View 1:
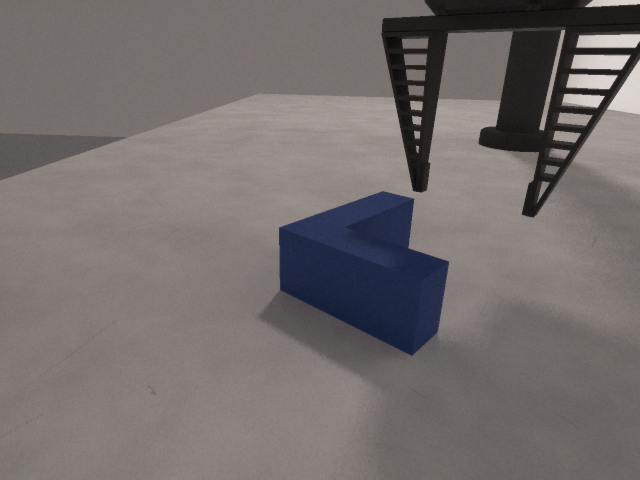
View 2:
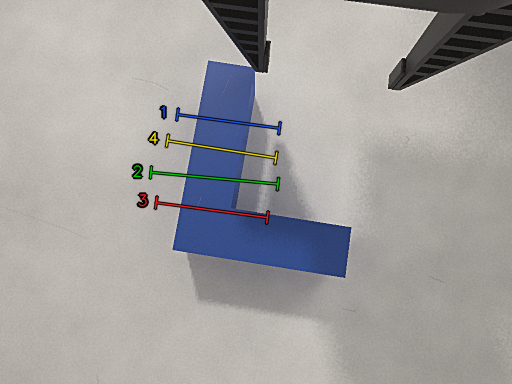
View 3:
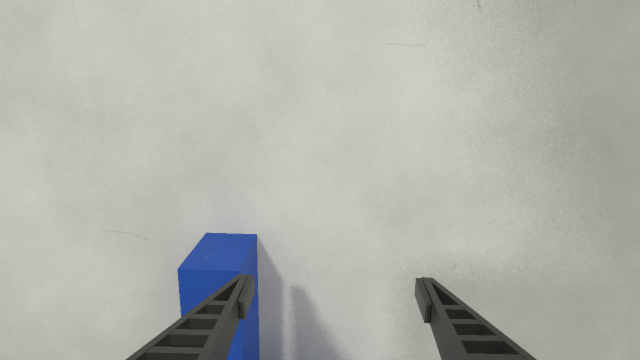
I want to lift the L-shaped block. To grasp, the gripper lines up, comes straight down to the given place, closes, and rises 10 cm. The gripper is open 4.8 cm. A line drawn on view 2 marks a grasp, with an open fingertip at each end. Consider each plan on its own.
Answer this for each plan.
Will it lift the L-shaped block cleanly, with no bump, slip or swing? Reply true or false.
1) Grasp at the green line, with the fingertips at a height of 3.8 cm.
false
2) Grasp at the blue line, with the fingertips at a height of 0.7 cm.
true
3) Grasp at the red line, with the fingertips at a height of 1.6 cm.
false
